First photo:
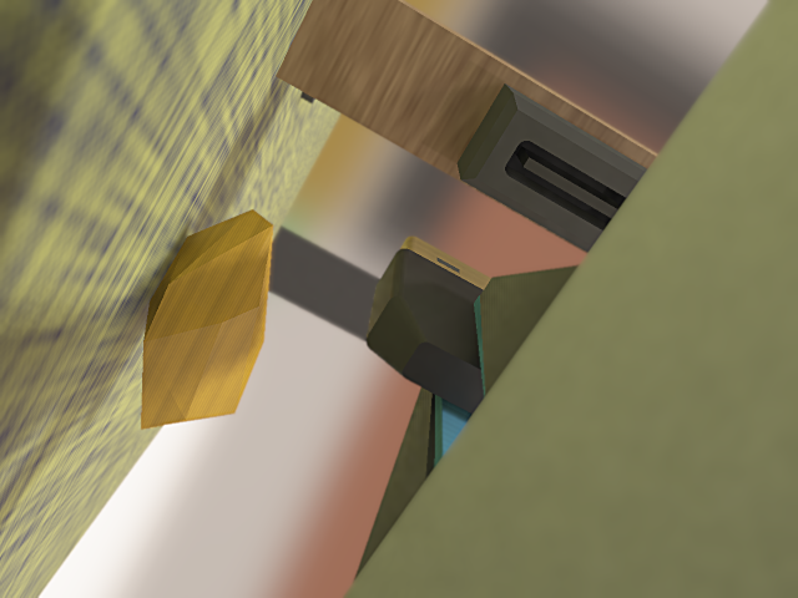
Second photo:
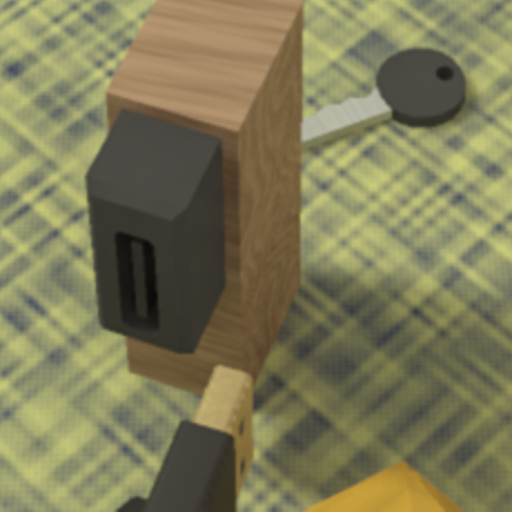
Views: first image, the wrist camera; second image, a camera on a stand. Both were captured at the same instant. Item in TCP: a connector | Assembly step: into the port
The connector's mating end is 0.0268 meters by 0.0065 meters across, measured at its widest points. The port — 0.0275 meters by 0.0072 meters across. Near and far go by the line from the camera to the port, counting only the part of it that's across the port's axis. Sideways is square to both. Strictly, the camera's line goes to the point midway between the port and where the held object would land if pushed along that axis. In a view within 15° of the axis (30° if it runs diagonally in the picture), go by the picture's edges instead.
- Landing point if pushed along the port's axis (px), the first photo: [464, 263]
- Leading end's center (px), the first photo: [467, 284]
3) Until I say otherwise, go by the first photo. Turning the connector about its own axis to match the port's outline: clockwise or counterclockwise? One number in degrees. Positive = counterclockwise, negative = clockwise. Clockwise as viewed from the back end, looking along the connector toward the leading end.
0
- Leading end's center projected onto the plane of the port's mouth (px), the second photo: [259, 358]
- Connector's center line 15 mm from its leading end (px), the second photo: [203, 490]
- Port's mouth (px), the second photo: [137, 284]
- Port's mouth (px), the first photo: [577, 192]
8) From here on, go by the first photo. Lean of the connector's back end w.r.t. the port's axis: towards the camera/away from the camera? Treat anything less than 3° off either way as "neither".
neither
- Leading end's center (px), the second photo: [234, 413]
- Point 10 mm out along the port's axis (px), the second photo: [113, 332]
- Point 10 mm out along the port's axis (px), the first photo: [588, 206]
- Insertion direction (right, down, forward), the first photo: [0.03, -0.37, 0.93]
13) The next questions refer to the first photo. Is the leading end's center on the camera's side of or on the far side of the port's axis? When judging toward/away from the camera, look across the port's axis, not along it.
Far side
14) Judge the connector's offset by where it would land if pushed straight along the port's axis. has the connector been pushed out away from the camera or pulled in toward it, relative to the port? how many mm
pushed out away from the camera, 4 mm
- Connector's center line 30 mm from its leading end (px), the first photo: [475, 367]
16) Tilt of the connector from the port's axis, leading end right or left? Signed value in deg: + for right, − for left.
+2
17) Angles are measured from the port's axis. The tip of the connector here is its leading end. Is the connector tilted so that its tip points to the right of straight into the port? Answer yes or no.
yes
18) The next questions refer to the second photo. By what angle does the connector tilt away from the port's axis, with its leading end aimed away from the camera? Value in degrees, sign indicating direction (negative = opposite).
+1
